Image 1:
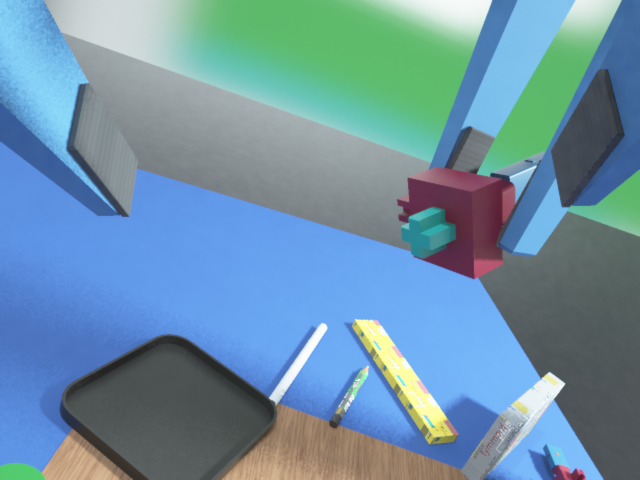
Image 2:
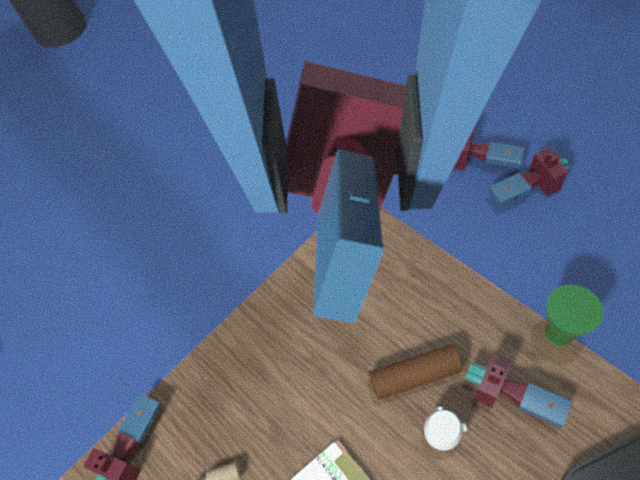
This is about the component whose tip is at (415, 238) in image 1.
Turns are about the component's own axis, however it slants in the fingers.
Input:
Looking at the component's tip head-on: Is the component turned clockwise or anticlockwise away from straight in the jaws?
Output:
Anticlockwise

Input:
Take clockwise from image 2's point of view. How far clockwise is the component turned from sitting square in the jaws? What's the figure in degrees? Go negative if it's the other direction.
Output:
16

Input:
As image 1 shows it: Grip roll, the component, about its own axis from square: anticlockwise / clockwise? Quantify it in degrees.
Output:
16° anticlockwise

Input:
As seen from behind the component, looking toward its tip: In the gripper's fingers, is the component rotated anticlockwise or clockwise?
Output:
Clockwise
